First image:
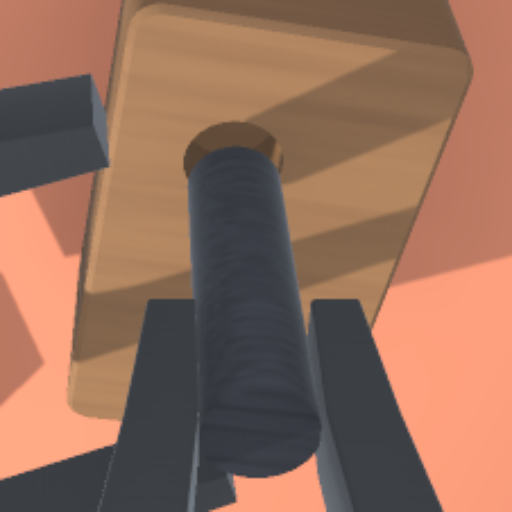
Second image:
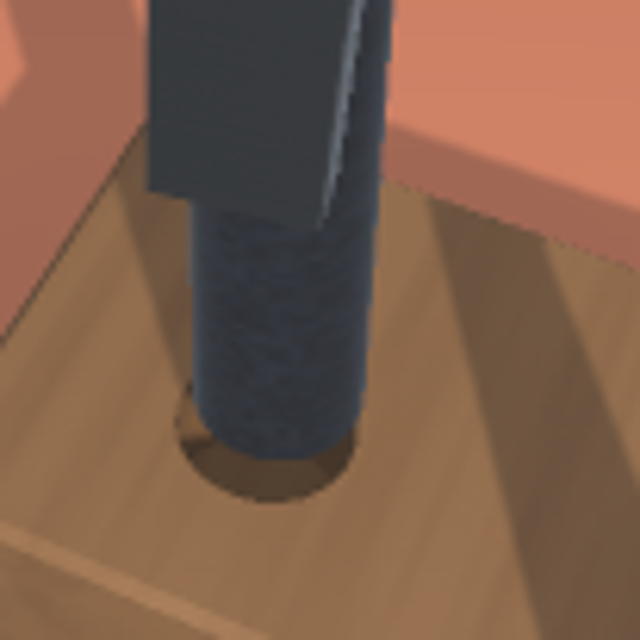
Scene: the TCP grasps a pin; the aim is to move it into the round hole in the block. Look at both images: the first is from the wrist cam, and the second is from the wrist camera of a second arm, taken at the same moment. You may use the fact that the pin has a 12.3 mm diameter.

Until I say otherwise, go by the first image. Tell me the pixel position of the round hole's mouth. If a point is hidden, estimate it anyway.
(233, 162)
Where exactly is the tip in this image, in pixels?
(234, 186)
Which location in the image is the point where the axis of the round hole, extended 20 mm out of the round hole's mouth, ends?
(240, 261)
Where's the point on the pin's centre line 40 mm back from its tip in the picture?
(256, 400)
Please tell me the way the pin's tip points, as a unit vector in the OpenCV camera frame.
[-0.01, -0.59, 0.81]
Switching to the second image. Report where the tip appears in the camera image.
(278, 390)
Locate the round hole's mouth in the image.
(266, 424)
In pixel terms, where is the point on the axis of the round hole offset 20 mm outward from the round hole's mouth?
(290, 248)
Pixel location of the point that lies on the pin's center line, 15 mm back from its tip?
(282, 250)
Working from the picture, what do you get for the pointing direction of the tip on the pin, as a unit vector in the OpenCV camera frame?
[0.03, 0.73, 0.69]
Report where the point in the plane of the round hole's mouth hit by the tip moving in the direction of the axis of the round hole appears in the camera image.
(273, 427)
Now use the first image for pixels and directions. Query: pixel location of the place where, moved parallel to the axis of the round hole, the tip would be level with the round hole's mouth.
(232, 166)
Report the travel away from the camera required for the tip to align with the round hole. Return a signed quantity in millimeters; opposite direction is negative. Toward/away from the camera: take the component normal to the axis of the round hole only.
-0.5
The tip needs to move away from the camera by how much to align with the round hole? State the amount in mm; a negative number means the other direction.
-0.5
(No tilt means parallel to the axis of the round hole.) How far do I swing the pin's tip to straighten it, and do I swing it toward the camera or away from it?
4°, toward the camera
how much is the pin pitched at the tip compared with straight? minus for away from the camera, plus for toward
-4°
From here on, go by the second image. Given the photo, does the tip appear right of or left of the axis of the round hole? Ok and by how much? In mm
right, 0.5 mm
